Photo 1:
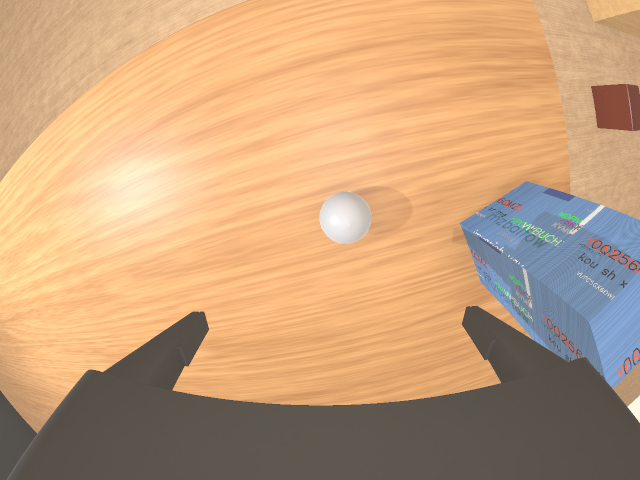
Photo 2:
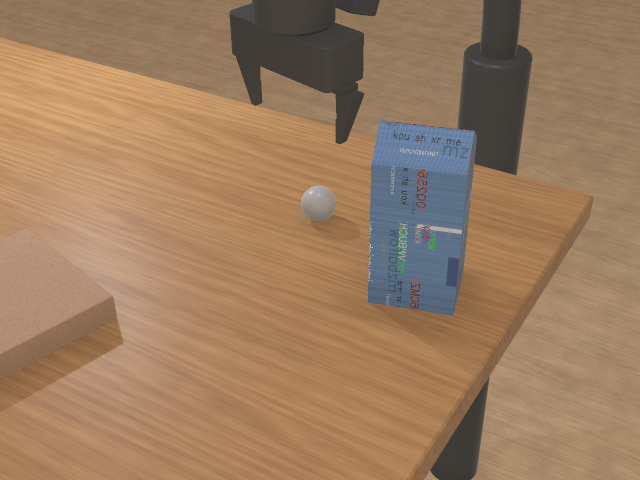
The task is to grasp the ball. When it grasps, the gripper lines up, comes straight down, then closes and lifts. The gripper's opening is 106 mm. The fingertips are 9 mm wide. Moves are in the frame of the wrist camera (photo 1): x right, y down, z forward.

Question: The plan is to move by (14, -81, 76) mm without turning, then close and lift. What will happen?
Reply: The fingers miss it, and close on air.

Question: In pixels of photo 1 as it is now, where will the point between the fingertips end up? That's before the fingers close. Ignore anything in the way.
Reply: (351, 166)

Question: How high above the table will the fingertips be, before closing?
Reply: 11 mm
